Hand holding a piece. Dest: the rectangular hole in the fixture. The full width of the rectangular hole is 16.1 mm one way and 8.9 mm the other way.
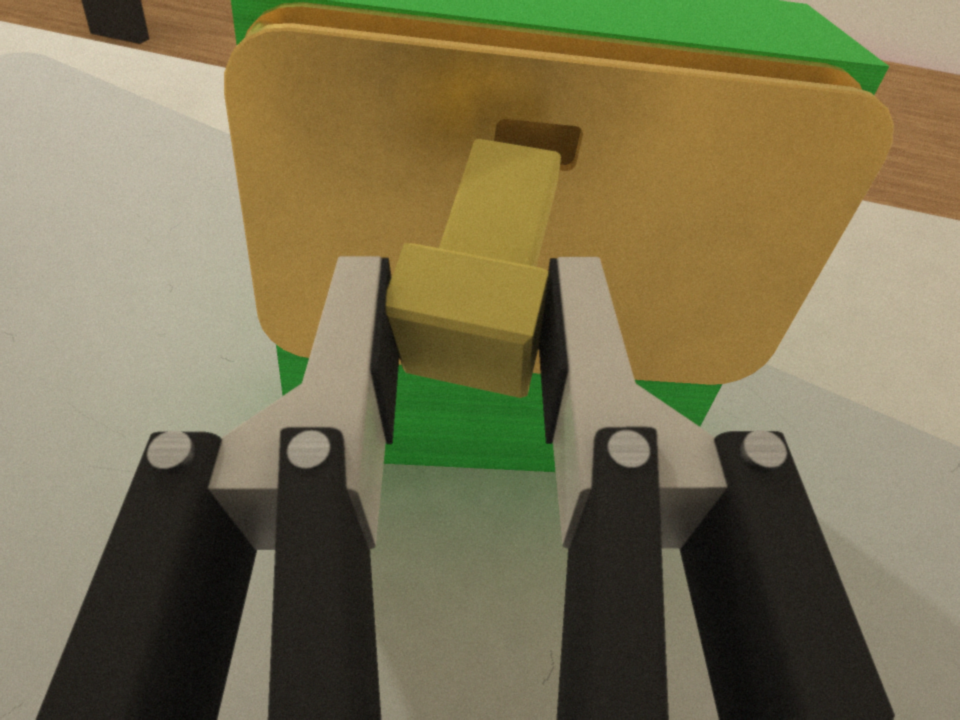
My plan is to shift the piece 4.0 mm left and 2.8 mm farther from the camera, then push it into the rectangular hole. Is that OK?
No. That move goes the wrong way. Swing the piece's tail end 19° right and 18° closer to the camera, pivoting on its tip. Roll it 6° clockwise, as seen from its tail end. Move the piece 4.0 mm right and 2.8 mm farther from the camera. Then push it straight in.

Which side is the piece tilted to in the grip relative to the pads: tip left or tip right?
right

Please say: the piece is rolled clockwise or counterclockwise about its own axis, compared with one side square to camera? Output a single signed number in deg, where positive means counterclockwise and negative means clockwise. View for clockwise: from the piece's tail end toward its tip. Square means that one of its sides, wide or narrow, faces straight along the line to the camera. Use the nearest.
+10

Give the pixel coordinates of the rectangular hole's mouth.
(536, 145)

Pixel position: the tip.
(516, 161)

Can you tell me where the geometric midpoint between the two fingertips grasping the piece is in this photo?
(469, 302)

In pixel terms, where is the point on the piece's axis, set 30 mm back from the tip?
(473, 309)

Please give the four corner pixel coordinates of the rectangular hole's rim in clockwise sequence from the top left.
(497, 117), (584, 126), (574, 171), (490, 163)

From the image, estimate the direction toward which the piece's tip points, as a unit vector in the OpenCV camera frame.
[0.24, -0.88, 0.41]

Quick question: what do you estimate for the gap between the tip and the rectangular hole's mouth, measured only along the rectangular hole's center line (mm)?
10.0 mm

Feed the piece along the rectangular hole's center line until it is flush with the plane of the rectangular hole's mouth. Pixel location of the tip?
(513, 135)

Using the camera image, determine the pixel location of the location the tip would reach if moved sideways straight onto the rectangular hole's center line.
(542, 171)
